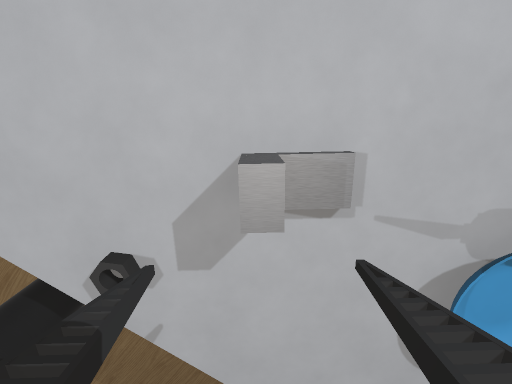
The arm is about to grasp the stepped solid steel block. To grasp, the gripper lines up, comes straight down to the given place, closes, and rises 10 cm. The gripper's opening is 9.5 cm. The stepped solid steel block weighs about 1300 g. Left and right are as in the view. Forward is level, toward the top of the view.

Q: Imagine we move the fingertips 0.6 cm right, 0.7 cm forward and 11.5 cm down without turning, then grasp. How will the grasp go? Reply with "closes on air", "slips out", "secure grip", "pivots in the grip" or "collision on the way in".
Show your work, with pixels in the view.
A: Open fingertips: (208, 189) and (311, 187)
Their height above the table: 2.1 cm
Way in: clear.
The fingers overlap it by 4.3 cm from their tips.
Width at the pads: 3.3 cm
Once gripped, the pads press on it head-on.
Weight: about 1300 g
Center of mass: (278, 185), 1.7 cm horizontally from the middle of where it's gripped
The pads can hold that.
Answer: secure grip

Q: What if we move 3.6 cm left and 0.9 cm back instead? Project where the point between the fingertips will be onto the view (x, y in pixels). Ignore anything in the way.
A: (181, 284)

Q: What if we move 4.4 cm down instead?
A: (254, 228)
